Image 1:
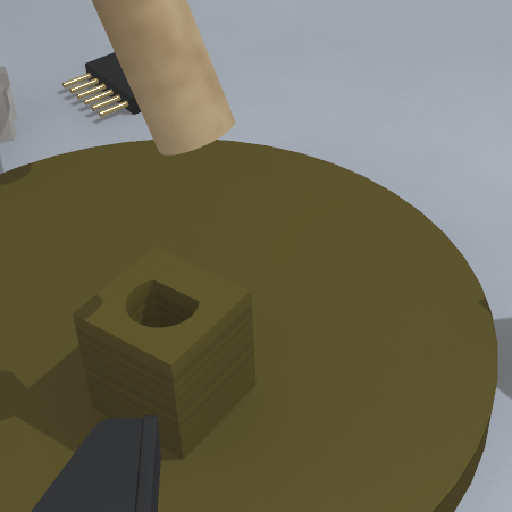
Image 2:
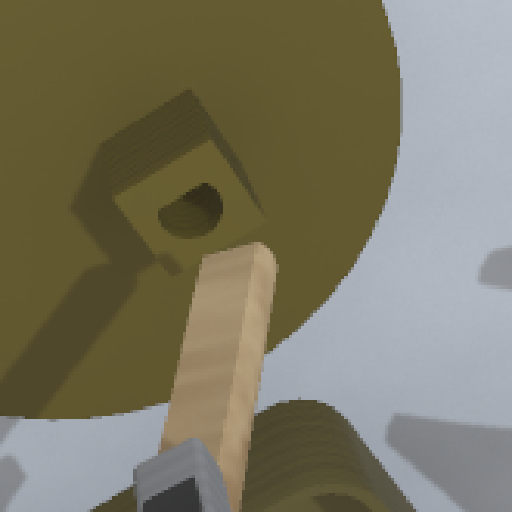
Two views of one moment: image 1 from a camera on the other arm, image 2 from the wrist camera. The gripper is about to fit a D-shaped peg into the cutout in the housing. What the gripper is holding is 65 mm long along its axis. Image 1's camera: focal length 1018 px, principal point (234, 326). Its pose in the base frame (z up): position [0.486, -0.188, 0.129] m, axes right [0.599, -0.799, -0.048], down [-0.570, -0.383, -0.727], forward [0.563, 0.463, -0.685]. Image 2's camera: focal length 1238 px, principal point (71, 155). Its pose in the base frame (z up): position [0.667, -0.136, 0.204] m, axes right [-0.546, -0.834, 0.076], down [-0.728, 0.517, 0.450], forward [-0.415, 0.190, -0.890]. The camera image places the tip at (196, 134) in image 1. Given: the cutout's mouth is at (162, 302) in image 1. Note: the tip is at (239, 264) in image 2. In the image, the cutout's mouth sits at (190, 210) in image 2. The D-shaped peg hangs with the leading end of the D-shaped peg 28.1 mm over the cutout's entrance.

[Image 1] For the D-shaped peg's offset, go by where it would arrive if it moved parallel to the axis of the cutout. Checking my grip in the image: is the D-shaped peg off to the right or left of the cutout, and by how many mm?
Right, 7.1 mm
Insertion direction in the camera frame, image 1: [0.05, 0.73, 0.68]

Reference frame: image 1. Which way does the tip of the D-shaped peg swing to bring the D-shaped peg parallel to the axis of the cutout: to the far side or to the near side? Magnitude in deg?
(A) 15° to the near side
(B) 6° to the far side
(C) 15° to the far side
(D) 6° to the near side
C

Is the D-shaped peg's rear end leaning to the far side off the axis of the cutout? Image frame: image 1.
Yes
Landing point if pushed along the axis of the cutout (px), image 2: (205, 172)
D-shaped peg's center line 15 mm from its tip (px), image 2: (224, 343)

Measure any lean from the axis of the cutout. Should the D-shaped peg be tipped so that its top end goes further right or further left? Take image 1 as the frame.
right

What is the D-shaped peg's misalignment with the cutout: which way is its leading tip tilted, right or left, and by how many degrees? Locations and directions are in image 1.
Right, 17 degrees
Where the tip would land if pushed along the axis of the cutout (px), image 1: (211, 298)
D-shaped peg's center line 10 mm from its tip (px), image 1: (166, 61)
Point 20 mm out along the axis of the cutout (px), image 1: (147, 190)

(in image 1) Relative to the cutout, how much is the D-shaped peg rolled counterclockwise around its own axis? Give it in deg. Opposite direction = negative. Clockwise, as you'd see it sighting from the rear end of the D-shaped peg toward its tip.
-2
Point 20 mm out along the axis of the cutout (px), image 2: (212, 275)

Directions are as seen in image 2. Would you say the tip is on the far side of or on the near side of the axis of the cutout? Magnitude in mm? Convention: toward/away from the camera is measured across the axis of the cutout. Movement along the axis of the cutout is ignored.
5.8 mm to the near side

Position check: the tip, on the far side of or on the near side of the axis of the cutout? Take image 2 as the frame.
Near side

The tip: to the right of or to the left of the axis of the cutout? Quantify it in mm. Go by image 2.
4.2 mm right

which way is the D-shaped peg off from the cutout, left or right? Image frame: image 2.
right
